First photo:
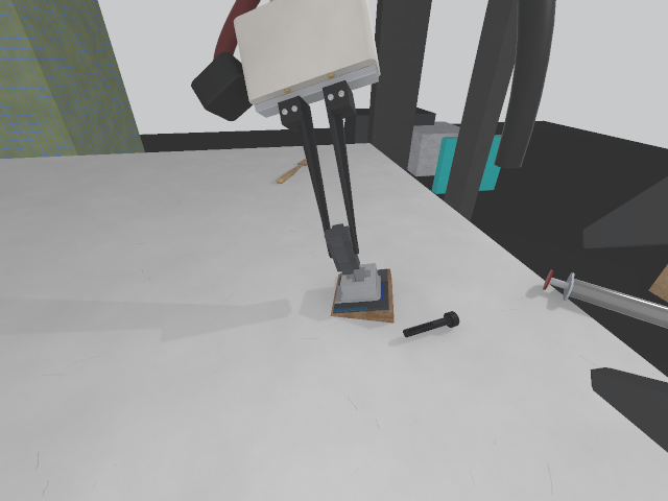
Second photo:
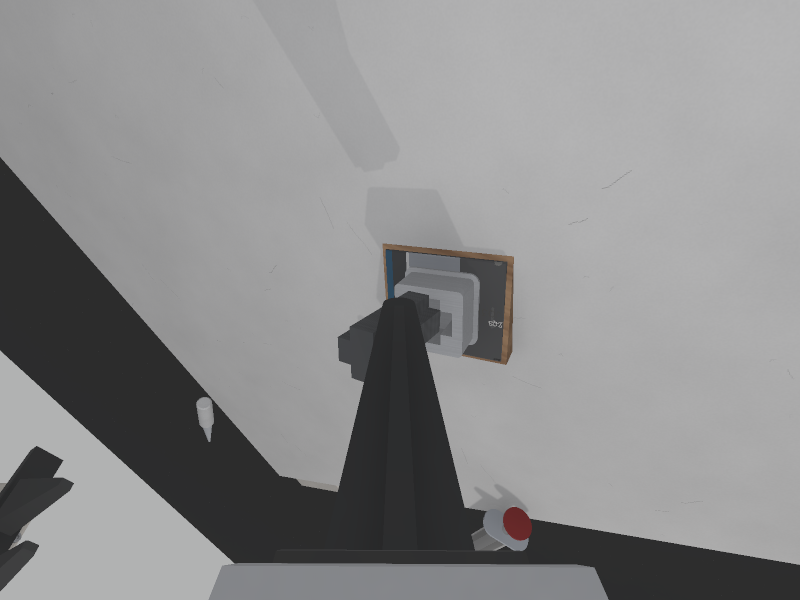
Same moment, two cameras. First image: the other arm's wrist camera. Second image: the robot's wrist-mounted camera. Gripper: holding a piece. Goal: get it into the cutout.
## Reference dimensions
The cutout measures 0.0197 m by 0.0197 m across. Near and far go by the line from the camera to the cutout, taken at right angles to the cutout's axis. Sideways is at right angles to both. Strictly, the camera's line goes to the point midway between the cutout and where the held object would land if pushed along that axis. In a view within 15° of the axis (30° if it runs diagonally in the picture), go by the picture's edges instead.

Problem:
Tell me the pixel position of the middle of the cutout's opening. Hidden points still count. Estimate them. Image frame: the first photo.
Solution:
(358, 274)
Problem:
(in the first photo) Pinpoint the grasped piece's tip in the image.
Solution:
(348, 267)
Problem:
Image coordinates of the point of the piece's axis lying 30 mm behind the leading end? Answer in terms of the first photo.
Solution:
(338, 237)
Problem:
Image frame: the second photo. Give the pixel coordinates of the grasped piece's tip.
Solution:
(418, 315)
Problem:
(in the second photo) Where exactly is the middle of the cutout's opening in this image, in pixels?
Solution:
(428, 321)
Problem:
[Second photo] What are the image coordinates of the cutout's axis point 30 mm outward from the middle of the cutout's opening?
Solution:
(394, 359)
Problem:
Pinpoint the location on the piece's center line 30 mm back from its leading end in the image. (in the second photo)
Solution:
(373, 348)
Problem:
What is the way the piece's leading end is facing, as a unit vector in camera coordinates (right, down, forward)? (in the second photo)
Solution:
[0.51, -0.32, 0.80]
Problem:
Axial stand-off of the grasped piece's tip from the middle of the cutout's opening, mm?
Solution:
8 mm
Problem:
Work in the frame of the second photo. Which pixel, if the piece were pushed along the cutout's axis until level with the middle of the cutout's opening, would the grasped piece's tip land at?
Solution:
(426, 306)
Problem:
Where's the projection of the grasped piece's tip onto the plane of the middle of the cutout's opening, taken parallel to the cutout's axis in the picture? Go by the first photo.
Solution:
(350, 275)
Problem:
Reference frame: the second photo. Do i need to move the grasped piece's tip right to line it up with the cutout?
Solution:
Yes
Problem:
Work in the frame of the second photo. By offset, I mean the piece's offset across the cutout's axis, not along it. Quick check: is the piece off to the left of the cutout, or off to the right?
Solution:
It's off to the left.
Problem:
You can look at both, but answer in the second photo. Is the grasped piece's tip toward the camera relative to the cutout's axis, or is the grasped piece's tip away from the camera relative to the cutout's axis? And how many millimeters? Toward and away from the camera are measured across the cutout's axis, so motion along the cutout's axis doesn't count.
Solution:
Toward, 5 mm
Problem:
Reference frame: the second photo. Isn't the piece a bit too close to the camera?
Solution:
Yes
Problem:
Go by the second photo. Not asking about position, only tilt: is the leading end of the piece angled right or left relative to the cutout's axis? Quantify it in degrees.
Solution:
Right, 6.3 deg
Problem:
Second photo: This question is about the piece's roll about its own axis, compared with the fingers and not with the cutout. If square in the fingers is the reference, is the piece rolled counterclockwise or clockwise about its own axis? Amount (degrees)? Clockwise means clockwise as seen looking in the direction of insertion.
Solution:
0.0 deg
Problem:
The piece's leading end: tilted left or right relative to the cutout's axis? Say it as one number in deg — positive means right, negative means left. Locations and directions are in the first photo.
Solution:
+4.7
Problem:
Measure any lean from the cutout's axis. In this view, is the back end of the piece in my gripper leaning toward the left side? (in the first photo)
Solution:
Yes
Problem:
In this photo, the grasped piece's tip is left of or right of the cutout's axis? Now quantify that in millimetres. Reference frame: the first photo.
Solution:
Left, 6 mm
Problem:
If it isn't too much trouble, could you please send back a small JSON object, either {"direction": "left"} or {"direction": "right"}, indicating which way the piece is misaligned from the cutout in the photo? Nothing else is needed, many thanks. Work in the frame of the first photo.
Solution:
{"direction": "left"}
